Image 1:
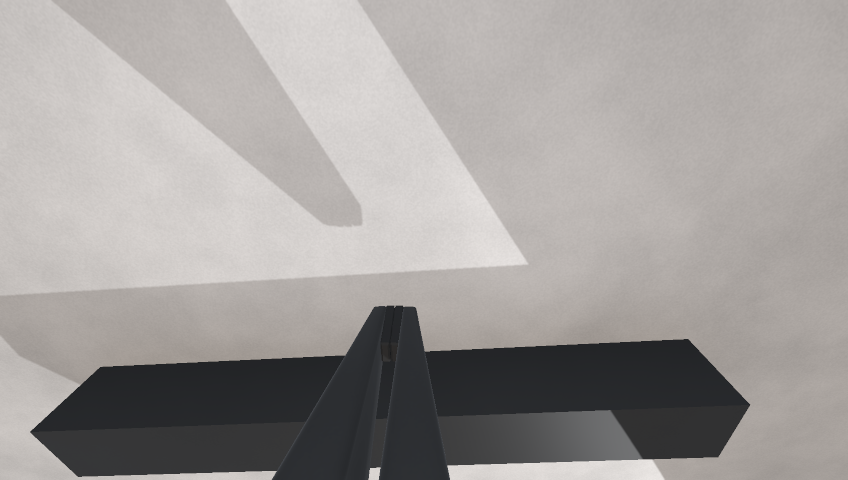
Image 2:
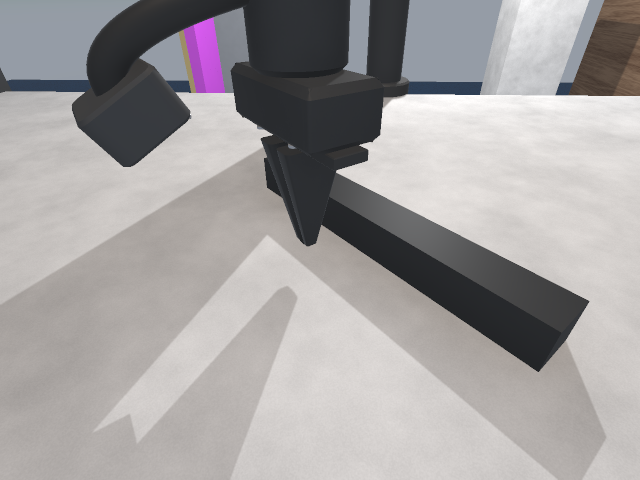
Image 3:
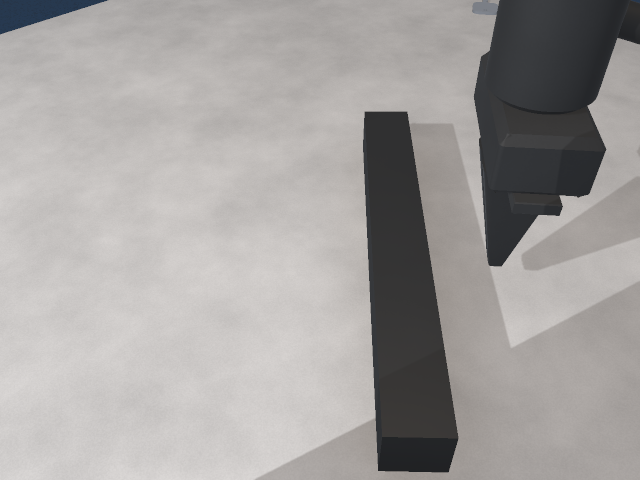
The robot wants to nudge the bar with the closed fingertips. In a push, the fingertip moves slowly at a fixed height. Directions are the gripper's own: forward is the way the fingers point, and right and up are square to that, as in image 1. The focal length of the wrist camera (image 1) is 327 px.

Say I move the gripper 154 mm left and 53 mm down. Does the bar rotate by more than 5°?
No.

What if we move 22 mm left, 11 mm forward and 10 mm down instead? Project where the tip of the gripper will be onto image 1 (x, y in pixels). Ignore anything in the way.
(338, 313)

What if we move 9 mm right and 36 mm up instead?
(422, 207)
